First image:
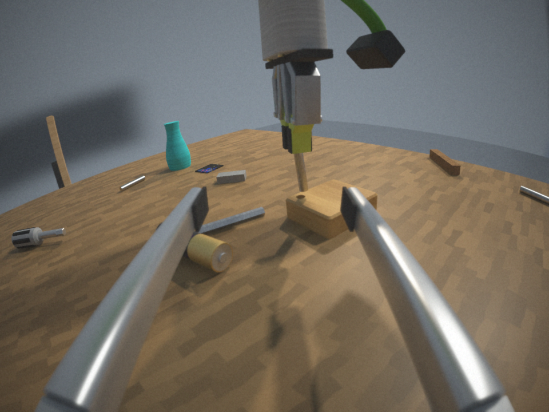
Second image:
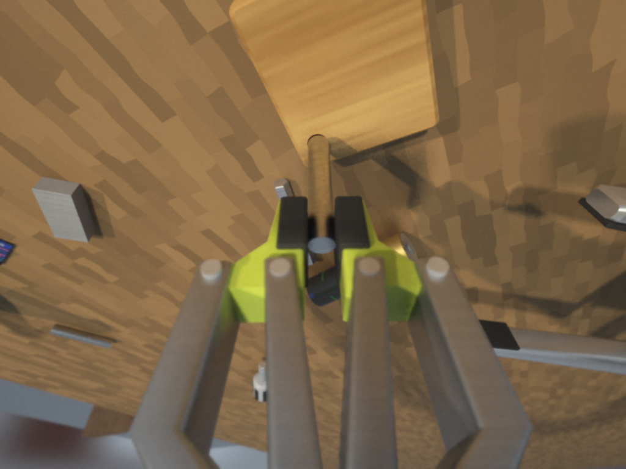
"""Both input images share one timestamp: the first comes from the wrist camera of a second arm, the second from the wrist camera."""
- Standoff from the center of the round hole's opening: 5.8 mm
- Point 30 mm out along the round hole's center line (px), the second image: [319, 193]
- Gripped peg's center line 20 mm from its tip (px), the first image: [300, 167]

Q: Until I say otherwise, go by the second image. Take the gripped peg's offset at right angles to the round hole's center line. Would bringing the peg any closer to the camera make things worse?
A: Yes

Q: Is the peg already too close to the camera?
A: Yes

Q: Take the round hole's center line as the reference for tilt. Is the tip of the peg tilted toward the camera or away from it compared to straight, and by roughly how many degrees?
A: Toward the camera, 4°
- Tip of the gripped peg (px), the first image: [303, 189]
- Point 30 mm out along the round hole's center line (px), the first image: [298, 163]
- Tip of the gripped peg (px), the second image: [318, 144]
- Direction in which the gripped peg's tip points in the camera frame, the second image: [-0.01, -0.79, 0.62]

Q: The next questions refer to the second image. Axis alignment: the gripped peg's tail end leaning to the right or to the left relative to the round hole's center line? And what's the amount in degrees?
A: 0°
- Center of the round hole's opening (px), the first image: [300, 196]
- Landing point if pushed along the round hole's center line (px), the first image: [304, 196]
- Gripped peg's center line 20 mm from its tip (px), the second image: [319, 181]
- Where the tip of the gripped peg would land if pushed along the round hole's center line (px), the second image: [318, 136]
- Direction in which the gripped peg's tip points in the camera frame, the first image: [0.18, 0.88, 0.44]
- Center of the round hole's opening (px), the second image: [317, 143]

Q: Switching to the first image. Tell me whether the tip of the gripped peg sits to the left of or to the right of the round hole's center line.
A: Right

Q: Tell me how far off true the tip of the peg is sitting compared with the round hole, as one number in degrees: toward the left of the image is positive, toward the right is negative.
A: -4°
